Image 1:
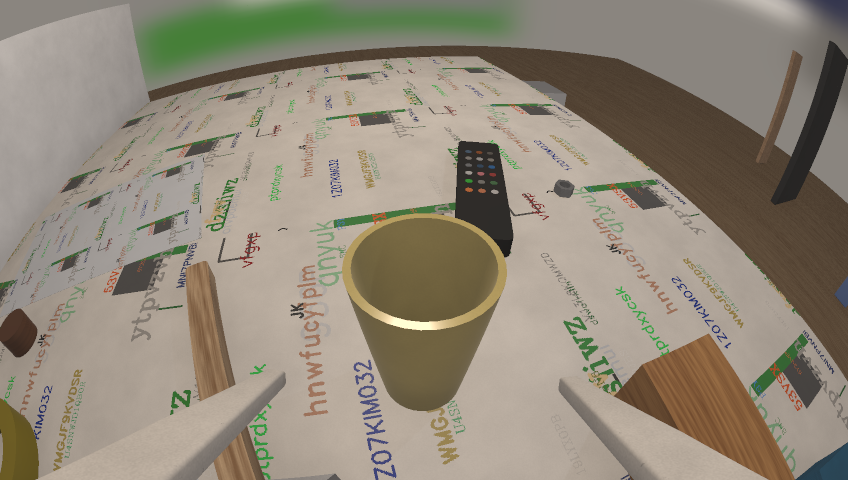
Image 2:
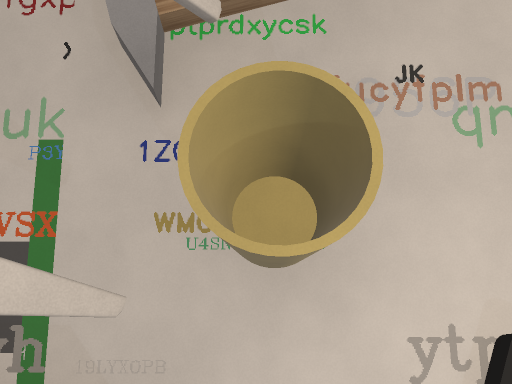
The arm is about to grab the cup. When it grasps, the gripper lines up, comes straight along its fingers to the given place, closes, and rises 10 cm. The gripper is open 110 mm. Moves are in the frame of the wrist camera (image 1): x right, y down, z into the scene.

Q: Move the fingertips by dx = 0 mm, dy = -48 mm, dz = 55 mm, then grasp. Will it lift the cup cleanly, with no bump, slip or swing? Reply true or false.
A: true

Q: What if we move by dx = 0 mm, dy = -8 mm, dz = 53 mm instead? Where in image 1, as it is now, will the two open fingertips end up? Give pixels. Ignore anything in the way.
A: [319, 328] and [525, 333]

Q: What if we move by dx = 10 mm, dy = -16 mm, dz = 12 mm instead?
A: [314, 334] and [573, 337]

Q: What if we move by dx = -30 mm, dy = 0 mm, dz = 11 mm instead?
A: [235, 362] and [483, 379]

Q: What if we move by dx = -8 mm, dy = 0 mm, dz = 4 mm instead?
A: [272, 372] and [538, 382]

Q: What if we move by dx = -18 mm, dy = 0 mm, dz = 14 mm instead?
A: [260, 363] and [508, 375]

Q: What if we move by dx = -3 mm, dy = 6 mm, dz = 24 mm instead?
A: [297, 371] and [533, 377]
